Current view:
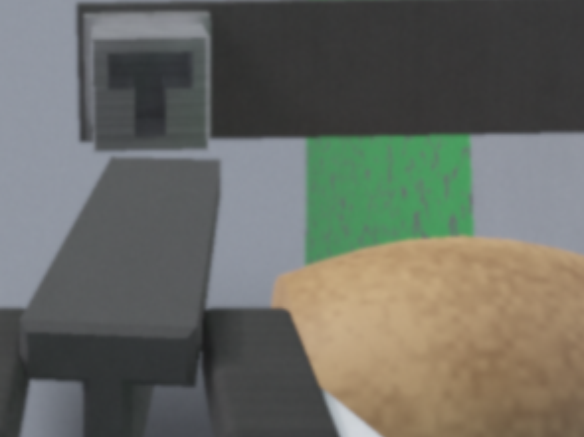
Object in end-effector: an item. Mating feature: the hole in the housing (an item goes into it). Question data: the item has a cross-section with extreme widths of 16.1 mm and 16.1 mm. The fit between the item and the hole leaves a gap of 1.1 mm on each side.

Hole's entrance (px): [150, 95]
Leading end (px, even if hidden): [165, 209]
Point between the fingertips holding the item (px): [116, 339]
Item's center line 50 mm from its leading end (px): [130, 328]
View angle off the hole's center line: 10°
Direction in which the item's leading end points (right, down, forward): [0.12, -0.15, 0.98]
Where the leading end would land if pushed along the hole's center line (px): [150, 109]
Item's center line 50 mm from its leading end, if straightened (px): [184, 333]
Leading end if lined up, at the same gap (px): [165, 189]
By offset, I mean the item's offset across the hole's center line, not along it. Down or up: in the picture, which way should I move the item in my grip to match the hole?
up
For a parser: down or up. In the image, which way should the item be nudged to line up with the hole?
up
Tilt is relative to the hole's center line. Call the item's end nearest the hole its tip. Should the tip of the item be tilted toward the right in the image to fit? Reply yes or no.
no
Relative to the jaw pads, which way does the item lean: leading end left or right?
Right
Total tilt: 7°
